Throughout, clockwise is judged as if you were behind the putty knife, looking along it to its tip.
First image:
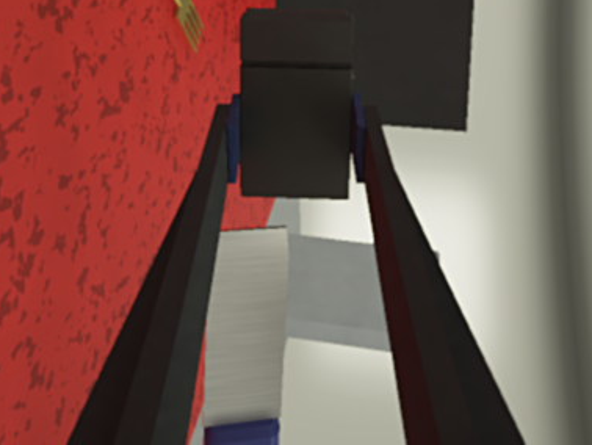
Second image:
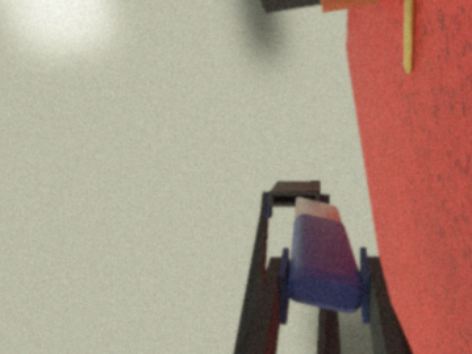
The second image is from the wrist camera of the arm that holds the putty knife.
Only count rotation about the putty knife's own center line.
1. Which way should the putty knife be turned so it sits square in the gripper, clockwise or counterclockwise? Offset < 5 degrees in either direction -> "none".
counterclockwise
